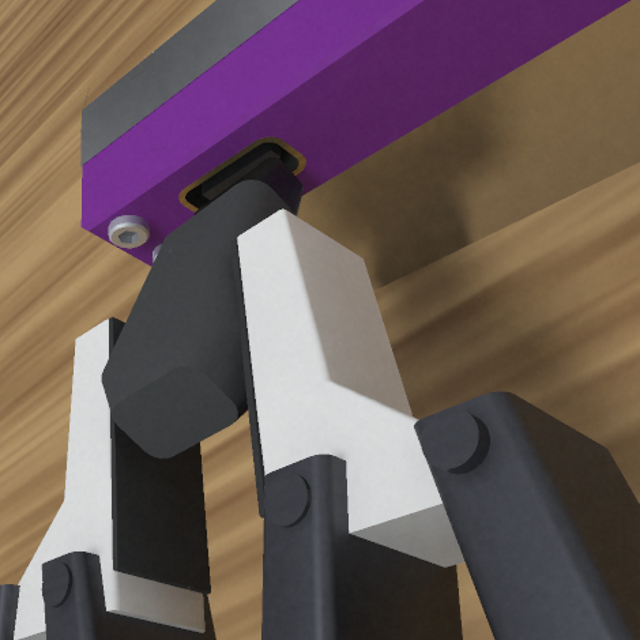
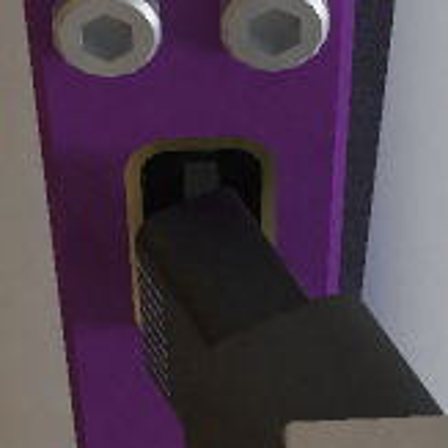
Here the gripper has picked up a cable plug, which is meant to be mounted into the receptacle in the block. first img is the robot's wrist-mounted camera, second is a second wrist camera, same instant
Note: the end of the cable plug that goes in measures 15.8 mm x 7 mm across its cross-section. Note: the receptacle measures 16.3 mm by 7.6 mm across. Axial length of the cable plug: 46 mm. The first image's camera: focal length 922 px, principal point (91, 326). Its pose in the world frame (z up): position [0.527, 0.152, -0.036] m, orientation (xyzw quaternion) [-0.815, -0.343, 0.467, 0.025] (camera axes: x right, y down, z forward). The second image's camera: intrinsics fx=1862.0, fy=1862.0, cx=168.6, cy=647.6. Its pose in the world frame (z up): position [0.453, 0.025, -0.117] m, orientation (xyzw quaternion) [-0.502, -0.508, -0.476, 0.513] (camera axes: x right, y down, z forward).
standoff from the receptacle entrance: 3.4 mm
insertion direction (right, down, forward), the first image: [0.01, -0.85, 0.53]

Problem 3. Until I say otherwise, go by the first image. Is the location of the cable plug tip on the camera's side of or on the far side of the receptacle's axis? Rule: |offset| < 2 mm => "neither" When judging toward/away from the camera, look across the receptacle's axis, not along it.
neither

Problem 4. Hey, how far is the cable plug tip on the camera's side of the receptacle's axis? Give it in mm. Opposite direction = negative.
-0.9
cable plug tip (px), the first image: (247, 202)
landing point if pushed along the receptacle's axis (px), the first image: (245, 184)
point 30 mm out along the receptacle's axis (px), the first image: (260, 365)

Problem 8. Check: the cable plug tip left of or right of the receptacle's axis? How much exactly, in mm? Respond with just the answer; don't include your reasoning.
0.6 mm right
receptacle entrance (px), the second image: (202, 245)

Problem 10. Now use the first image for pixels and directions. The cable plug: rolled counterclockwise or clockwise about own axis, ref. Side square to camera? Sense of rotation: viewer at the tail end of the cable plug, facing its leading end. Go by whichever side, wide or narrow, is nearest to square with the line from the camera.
clockwise
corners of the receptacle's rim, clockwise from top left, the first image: (180, 197), (269, 137), (304, 163), (215, 219)
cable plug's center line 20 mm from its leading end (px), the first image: (220, 278)
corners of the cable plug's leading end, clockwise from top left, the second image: (130, 221), (234, 176), (237, 337), (145, 379)
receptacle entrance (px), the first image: (240, 180)
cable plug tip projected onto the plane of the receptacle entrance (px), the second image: (186, 245)

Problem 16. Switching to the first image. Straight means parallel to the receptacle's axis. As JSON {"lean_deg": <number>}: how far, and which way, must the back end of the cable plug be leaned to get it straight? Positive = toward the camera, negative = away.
{"lean_deg": -24}

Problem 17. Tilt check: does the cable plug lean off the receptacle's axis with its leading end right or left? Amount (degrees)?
12° right

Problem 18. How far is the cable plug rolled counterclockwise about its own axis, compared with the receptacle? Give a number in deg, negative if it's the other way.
2
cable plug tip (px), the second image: (187, 283)
